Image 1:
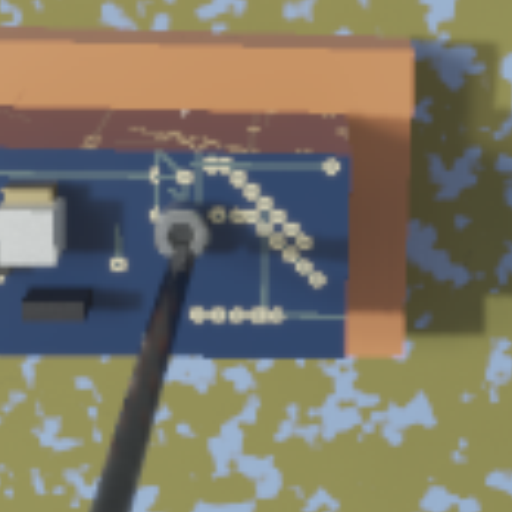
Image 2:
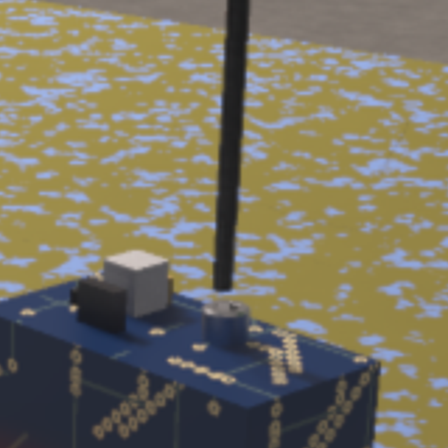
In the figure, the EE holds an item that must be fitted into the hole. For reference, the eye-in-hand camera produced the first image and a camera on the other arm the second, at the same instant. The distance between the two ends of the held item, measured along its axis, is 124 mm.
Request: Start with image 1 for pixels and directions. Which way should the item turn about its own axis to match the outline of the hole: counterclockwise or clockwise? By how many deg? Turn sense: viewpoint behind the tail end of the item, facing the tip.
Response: Hard to tell from this view: probably between 35° clockwise and 4° counterclockwise. I'd look again from closer, or from another side.
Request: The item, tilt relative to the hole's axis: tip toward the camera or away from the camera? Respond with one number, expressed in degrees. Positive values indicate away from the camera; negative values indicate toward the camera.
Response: 0
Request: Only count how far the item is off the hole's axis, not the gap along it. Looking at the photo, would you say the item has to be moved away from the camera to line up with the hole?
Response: No
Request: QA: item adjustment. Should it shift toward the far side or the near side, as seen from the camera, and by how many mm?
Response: Near side, 1.3 mm
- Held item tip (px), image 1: (183, 255)
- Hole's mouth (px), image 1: (181, 236)
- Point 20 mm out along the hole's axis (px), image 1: (165, 290)
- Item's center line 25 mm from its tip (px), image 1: (162, 328)
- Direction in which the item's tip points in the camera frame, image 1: [-0.08, -0.25, 0.96]
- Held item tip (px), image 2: (222, 290)
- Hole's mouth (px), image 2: (226, 306)
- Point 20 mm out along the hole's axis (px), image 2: (234, 162)
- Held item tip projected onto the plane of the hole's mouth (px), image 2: (221, 309)
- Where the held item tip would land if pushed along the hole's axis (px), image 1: (185, 248)
